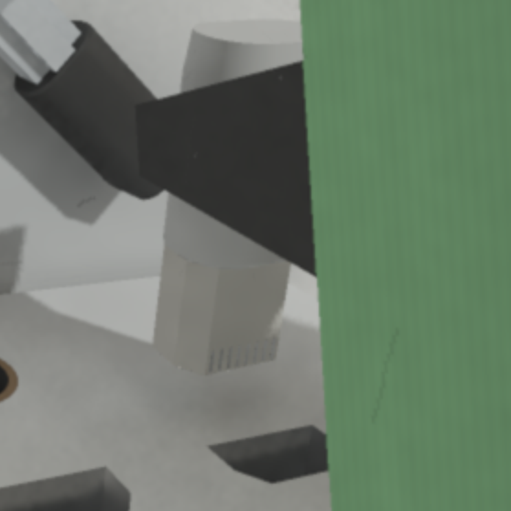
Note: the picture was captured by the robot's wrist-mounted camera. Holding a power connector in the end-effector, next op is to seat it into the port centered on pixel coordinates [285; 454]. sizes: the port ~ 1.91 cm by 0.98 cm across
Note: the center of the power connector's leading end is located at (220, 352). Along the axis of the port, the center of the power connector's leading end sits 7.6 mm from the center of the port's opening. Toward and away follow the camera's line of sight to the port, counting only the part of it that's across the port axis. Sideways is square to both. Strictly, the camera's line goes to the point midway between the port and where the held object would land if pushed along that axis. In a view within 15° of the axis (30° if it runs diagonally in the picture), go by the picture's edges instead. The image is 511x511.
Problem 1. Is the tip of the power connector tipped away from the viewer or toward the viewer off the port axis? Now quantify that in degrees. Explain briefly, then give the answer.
If it were straight, the power connector would be seen about 65° from end-on
It's seen about 60° from end-on
Its tail end leans 65 - 60 = 5° toward the viewer, so its tip points away from the viewer
So: 5 deg away
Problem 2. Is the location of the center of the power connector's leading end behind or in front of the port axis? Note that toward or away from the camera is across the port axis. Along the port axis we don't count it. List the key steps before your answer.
Tip at (220, 352), port at (285, 454)
Gap along the axis ≈ 7.6 mm
Pushed straight in, it lands at (214, 398)
Its miss has a component of 37.4 px away from the viewer
Scale that way ≈ 3.43 px/mm
Offset = 37.4 / 3.43 = 10.9 mm
So: behind
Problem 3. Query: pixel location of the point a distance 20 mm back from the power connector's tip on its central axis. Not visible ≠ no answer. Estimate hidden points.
(237, 231)
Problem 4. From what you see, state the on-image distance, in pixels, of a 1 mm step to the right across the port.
7.9
